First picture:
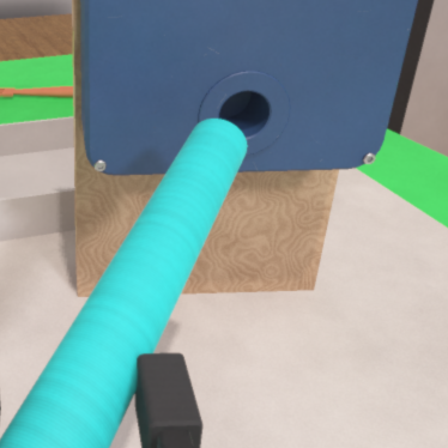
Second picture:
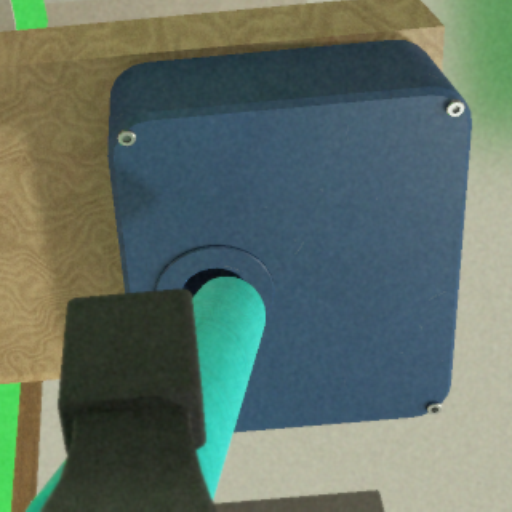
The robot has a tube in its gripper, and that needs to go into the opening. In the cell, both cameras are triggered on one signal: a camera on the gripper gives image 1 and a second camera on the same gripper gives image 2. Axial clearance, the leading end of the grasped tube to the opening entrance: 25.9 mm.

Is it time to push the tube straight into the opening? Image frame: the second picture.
No. Tilt the tube's rear end 8° right and 31° away from the camera, pivoting on its leading end. Shift the tube 2.8 mm left and 16.6 mm away from the camera. Then guide it straight in.
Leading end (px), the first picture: x=218, y=142
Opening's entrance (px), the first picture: x=244, y=115
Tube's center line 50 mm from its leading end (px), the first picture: x=160, y=249
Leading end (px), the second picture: x=228, y=314
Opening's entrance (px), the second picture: x=214, y=296
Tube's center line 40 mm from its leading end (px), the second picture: x=205, y=358
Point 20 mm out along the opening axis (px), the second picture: x=222, y=350
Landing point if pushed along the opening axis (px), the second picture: x=217, y=246
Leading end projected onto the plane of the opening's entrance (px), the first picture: x=198, y=112
